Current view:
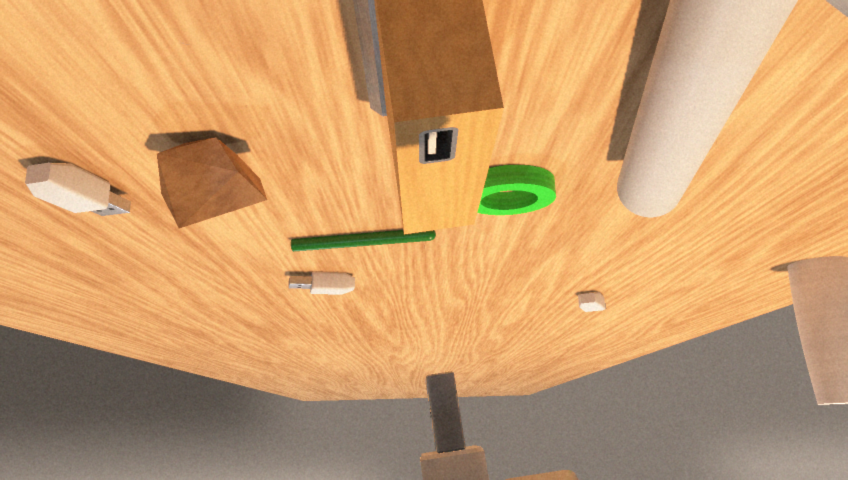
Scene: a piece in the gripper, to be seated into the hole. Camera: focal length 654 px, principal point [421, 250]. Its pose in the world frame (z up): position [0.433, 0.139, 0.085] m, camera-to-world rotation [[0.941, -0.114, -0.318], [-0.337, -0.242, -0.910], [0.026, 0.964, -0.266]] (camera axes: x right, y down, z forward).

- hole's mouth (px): [437, 146]
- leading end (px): [438, 375]
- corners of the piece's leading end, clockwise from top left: [425, 374], [453, 370], [450, 376], [425, 380]
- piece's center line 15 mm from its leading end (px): [452, 469]
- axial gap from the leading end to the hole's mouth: 40.4 mm
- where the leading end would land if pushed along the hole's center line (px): [405, 154]
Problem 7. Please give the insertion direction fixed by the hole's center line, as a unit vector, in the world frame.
[-0.11, 0.04, -0.99]
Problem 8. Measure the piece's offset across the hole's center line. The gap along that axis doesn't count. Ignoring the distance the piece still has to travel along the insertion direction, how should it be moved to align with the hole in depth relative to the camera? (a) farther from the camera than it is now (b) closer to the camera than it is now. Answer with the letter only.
b
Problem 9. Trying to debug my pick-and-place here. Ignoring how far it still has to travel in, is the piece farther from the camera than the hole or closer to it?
Farther
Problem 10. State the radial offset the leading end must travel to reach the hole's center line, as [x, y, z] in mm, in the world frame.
[6.1, -0.6, -0.7]
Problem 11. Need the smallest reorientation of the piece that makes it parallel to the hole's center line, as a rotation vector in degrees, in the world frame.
[0, 0, 0]
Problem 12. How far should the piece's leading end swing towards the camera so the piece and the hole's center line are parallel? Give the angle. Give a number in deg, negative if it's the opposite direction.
0.0
